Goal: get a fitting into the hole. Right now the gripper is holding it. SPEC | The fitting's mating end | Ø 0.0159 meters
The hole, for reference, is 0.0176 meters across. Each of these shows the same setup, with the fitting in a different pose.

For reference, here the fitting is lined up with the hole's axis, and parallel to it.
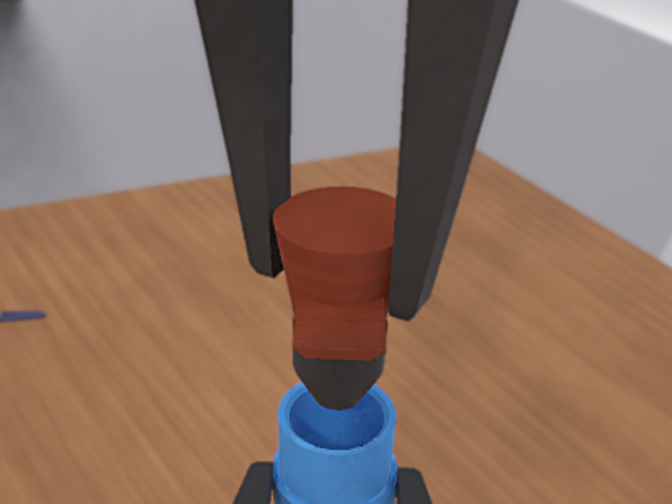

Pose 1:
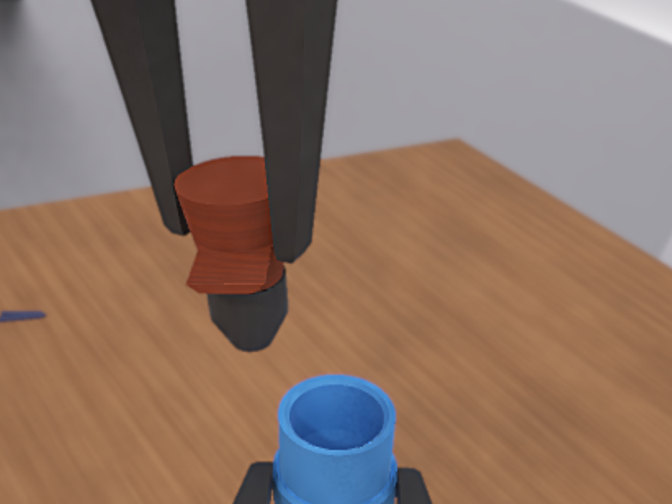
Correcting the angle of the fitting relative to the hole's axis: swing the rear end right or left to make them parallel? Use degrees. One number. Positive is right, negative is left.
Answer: 3
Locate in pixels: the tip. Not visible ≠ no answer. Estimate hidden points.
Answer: [252, 339]
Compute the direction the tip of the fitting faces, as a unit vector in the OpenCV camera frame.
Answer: [0.05, 0.80, 0.60]
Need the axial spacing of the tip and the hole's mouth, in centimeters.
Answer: 0.04 cm

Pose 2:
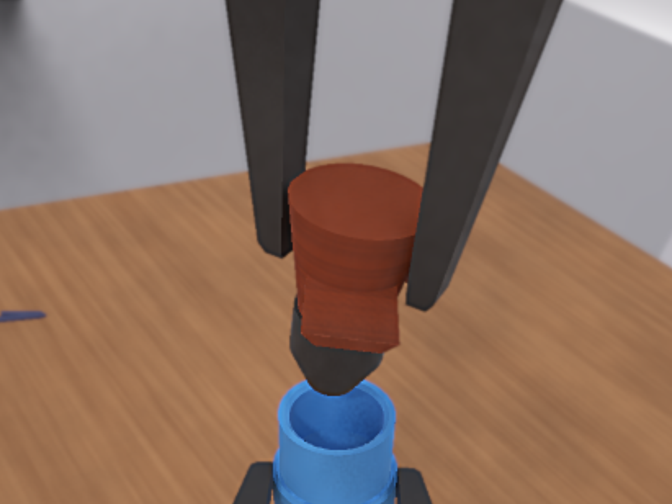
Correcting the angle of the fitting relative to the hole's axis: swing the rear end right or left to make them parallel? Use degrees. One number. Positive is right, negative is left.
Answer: -6
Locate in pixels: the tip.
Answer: [330, 378]
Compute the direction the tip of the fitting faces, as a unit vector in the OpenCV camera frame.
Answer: [-0.10, 0.75, 0.66]
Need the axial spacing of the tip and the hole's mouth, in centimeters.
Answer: 0.98 cm
